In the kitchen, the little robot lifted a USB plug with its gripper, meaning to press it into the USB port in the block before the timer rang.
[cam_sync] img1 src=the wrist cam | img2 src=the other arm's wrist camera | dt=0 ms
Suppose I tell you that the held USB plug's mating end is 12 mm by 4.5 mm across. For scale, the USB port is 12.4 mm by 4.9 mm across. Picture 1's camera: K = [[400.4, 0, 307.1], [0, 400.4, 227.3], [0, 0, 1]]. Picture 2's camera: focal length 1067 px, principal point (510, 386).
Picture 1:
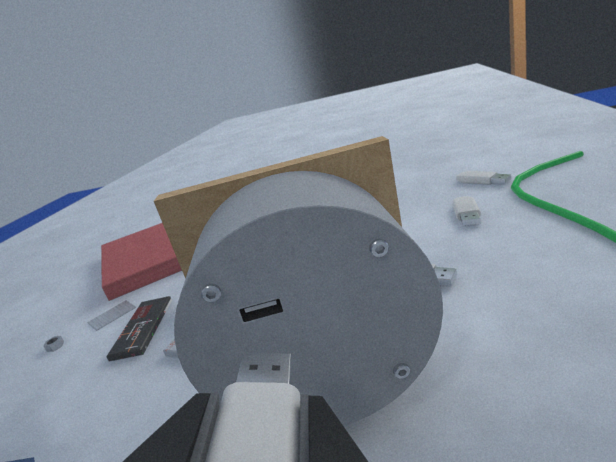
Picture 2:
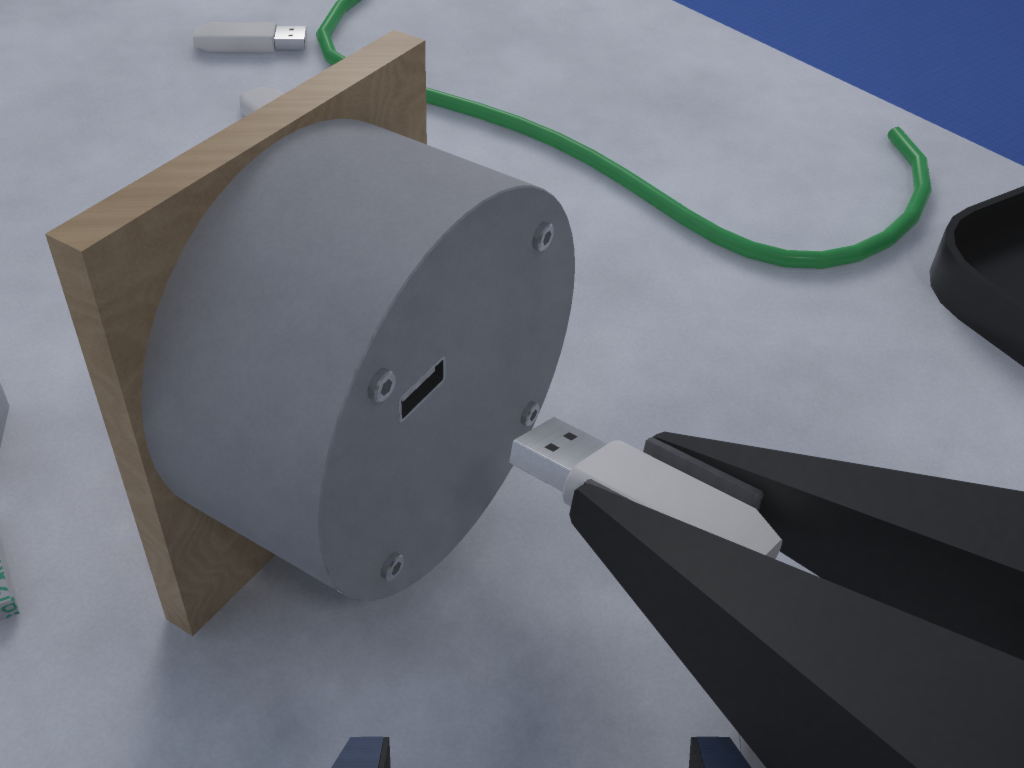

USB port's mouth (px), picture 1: (261, 310)
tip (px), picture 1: (266, 359)
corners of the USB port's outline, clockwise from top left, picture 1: (238, 309), (279, 298), (283, 311), (243, 322)
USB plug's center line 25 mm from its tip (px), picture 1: (255, 444)
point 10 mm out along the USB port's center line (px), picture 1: (261, 330)
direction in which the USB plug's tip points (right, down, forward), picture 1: [-0.01, -0.33, 0.94]
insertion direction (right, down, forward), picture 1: [-0.12, -0.37, 0.92]
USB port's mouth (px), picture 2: (422, 388)
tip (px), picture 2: (531, 438)
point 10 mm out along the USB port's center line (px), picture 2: (470, 411)
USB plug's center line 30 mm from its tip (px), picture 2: (687, 520)
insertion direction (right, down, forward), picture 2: [-0.84, -0.39, 0.37]
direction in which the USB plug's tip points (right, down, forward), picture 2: [-0.79, -0.40, 0.47]
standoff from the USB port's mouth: 21.5 mm
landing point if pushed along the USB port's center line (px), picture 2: (426, 388)
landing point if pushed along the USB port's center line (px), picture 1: (265, 311)
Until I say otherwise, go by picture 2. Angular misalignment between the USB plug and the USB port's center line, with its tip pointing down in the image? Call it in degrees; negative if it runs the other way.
-2
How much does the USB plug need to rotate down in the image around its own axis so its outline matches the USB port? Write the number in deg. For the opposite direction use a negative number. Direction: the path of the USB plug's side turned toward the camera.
15
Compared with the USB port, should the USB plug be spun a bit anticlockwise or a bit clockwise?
anticlockwise
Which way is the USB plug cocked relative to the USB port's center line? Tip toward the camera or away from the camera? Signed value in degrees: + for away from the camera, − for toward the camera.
7
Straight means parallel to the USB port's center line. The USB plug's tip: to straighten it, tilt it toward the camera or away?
Toward, by 7°.
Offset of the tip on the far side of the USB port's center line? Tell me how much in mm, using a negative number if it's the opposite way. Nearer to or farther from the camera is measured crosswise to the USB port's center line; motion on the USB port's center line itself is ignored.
1.1
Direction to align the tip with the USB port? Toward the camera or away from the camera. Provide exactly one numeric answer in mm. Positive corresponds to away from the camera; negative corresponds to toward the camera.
-1.1
